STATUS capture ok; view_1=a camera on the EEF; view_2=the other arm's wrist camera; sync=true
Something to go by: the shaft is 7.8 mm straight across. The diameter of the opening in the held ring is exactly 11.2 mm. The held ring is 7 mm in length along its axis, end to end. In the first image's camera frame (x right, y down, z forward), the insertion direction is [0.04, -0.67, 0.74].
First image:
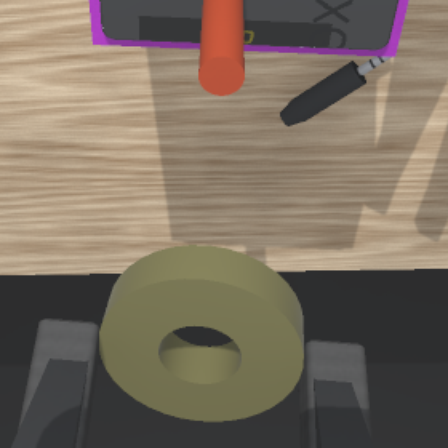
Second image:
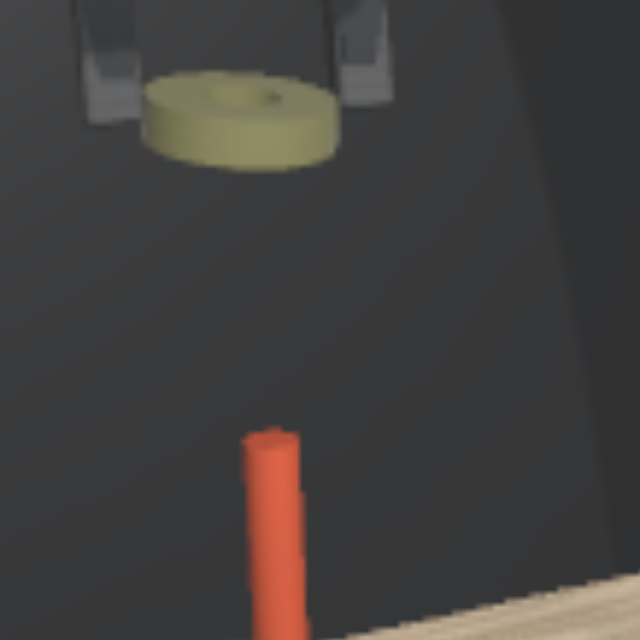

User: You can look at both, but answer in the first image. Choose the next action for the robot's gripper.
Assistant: Swing the held ring's rear end 4 degrees right and 7 degrees farther from the camera, pivoting on its leading end. Shift the held ring 1.4 mm right and 14.6 mm closer to the camera. Then guide it straight on.
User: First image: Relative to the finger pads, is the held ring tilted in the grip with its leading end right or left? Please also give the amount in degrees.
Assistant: 5 degrees right
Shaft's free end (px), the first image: [221, 76]
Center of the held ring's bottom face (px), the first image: [205, 319]
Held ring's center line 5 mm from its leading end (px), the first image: [201, 345]
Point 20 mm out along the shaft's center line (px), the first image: [219, 152]
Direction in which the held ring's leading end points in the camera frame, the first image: [0.11, -0.58, 0.81]
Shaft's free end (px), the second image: [270, 439]
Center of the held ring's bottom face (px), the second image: [238, 143]
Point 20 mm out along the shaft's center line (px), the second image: [263, 300]
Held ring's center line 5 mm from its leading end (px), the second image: [240, 108]
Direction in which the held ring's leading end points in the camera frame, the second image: [-0.09, 0.94, 0.34]
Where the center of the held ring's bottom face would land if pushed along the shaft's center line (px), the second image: [252, 408]
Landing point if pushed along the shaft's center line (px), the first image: [211, 144]
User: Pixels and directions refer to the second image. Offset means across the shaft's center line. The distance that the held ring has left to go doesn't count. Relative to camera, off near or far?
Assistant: Far
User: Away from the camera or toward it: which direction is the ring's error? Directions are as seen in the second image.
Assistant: Away from the camera.
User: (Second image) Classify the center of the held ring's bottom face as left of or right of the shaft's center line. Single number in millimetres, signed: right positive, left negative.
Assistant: -2.3
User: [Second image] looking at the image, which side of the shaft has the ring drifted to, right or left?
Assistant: left
